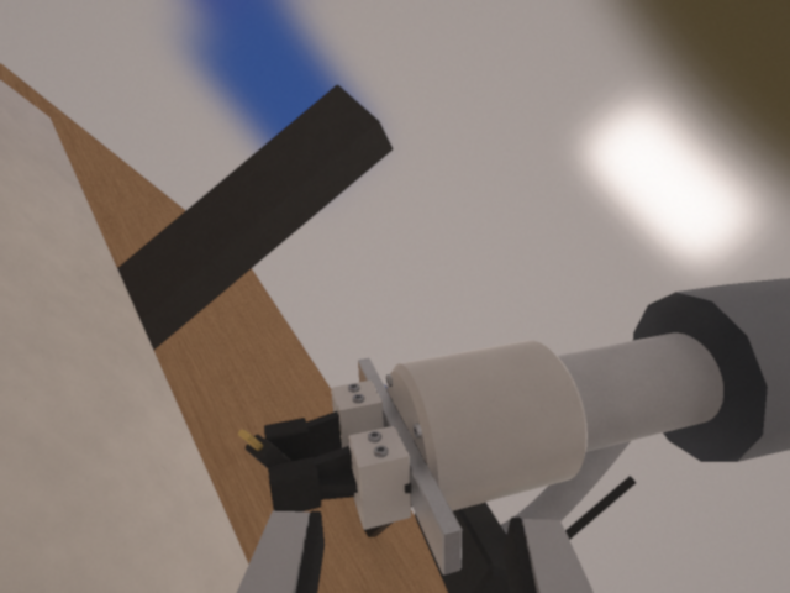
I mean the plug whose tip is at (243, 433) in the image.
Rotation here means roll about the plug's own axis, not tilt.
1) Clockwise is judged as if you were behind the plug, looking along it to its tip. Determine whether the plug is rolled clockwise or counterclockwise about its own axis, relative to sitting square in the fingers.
Clockwise
